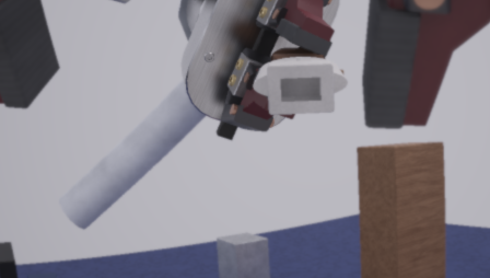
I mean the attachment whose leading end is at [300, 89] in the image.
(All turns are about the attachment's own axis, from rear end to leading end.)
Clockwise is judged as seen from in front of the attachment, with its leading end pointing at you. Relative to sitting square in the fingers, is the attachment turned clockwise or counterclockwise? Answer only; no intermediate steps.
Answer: counterclockwise
